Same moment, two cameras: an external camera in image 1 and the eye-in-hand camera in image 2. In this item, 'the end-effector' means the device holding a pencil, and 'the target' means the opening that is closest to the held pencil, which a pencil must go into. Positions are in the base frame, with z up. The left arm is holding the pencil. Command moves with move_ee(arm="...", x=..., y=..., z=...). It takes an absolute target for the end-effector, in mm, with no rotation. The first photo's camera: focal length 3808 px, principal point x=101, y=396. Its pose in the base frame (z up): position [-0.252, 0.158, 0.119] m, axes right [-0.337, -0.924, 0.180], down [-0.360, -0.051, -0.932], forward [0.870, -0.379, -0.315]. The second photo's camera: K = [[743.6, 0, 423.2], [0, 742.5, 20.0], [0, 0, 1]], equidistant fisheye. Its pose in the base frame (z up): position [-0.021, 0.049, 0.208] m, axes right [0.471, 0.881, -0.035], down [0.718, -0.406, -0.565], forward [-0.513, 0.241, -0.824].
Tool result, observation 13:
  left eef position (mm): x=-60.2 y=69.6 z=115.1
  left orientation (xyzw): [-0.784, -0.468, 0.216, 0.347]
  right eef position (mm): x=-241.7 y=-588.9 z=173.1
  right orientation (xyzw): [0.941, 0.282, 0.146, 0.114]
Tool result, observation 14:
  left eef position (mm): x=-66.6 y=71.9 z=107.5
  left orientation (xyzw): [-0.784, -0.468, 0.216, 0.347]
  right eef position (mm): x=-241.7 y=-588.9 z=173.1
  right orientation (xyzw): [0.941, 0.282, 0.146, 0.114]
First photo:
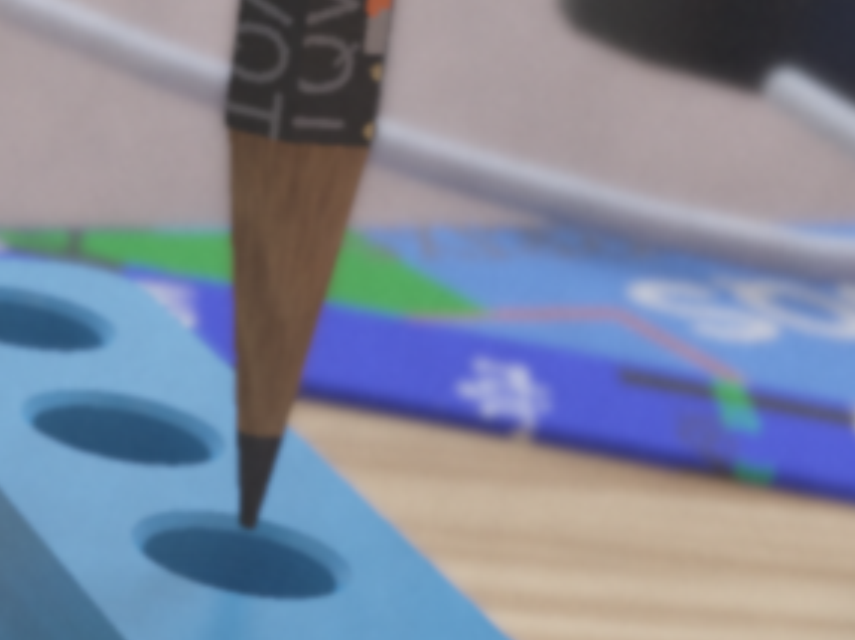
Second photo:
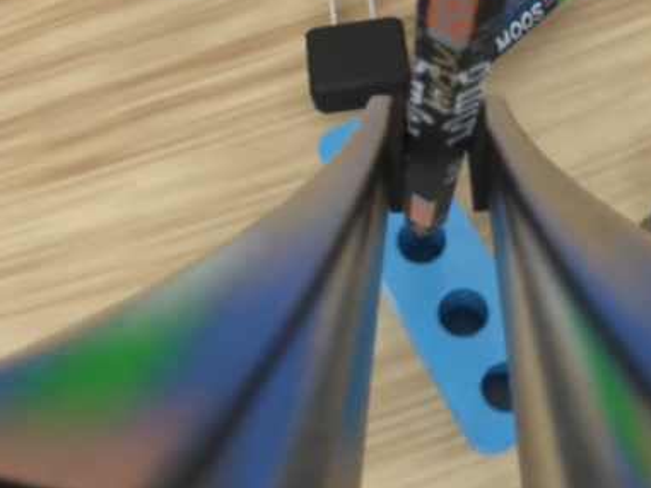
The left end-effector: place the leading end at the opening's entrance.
move_ee(arm="left", x=-66.4, y=71.8, z=105.8)

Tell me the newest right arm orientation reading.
[0.941, 0.282, 0.146, 0.114]
